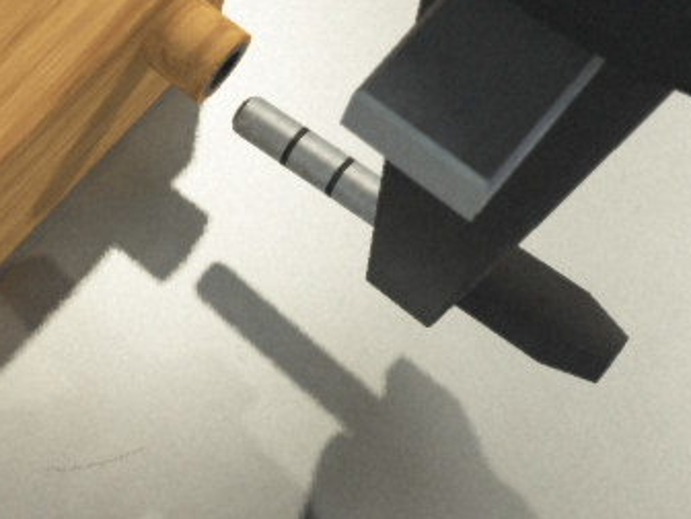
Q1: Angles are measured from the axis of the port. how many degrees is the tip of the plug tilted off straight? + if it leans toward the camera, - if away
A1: -6°
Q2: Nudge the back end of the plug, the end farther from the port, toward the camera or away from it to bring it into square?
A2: Away from it
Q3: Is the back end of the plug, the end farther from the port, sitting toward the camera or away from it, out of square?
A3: Toward the camera
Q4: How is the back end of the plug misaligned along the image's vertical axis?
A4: Tilted up
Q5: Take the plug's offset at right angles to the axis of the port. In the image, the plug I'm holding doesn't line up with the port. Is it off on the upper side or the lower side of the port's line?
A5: lower
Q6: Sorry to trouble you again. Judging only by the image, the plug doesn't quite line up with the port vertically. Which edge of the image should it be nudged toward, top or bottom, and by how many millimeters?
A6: Top, 3.2 mm
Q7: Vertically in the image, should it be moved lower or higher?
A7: Higher
